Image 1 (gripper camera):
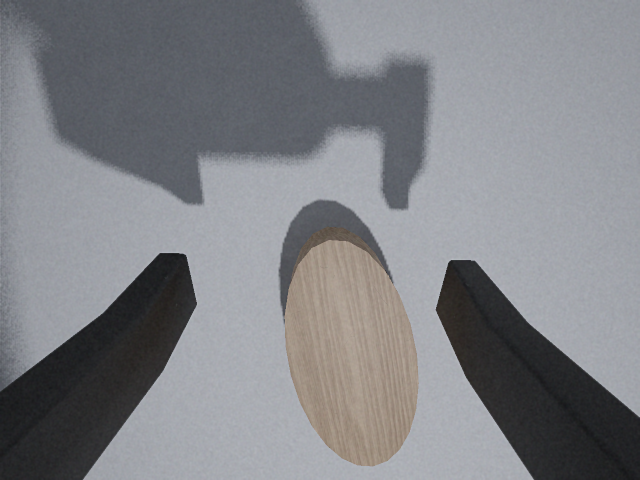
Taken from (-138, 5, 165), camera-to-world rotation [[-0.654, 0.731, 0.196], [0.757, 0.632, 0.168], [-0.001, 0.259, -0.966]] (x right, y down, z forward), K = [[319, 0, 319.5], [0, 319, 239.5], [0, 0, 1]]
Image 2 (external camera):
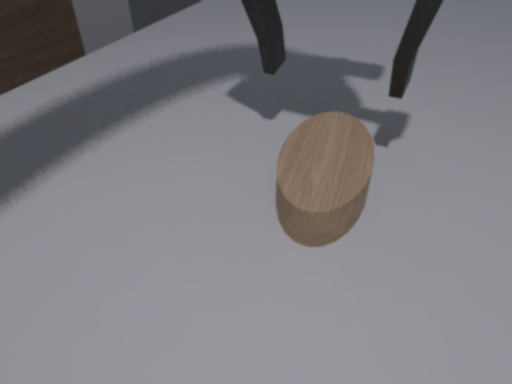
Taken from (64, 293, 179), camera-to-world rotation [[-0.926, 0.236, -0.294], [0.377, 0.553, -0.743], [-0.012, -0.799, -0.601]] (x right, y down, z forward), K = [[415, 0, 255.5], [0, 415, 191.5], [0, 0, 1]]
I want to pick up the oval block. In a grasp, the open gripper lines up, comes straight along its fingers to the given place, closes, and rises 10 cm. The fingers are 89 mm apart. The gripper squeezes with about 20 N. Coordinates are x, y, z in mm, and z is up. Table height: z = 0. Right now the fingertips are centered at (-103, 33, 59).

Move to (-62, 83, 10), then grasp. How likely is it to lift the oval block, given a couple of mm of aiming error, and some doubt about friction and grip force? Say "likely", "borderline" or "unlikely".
likely

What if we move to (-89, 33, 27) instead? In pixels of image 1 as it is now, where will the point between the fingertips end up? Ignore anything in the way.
(297, 278)

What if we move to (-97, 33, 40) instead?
(307, 277)

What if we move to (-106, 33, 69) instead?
(321, 290)
